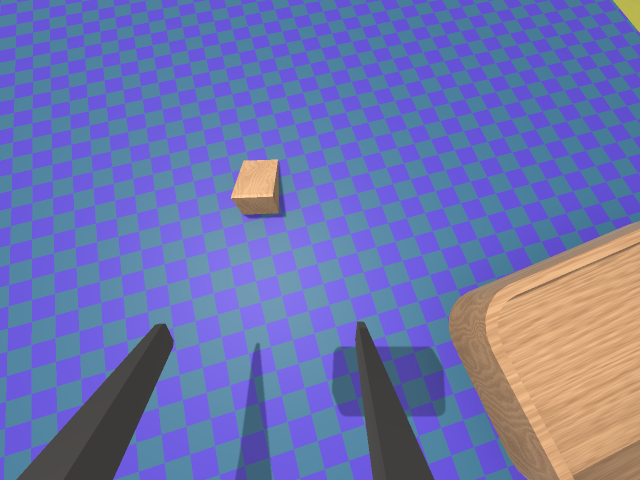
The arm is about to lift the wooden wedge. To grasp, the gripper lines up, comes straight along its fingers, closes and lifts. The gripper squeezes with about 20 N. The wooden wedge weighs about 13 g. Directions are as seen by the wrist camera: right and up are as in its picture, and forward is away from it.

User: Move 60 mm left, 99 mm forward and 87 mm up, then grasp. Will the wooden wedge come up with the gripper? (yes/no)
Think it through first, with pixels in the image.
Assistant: Open fingertips: (163, 169) and (258, 169)
Their height above the table: 15 mm
Way in: a finger hits the wooden wedge at (255, 193).
Answer: no

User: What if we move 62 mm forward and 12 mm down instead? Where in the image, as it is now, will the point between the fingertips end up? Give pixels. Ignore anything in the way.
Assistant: (284, 317)

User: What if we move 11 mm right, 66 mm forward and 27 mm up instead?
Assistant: (303, 251)

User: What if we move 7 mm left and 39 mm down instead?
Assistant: (245, 434)

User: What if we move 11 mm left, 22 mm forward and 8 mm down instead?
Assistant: (250, 332)
